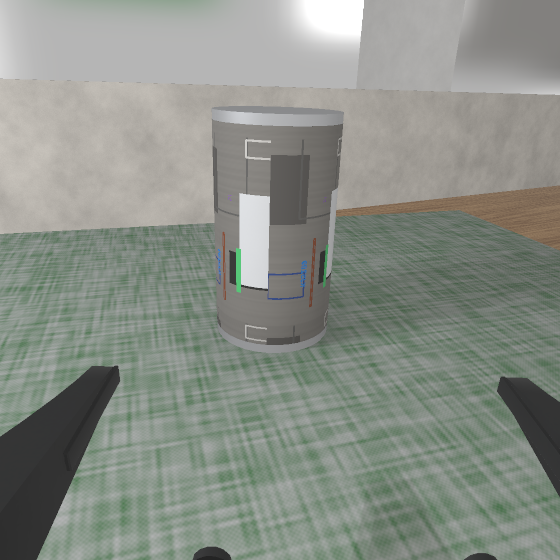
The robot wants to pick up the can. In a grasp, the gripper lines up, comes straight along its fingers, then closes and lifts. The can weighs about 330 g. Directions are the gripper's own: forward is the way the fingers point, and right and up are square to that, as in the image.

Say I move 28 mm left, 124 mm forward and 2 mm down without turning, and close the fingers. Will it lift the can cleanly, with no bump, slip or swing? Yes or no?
No

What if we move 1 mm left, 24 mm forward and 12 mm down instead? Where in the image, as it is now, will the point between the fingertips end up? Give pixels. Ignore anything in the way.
[300, 364]

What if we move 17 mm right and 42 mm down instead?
[355, 492]

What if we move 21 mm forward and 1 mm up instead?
[306, 335]

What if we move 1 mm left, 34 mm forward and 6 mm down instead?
[301, 334]

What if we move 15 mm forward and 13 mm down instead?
[304, 384]

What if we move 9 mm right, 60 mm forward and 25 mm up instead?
[328, 225]

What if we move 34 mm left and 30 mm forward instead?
[201, 322]

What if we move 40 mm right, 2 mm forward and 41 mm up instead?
[486, 236]
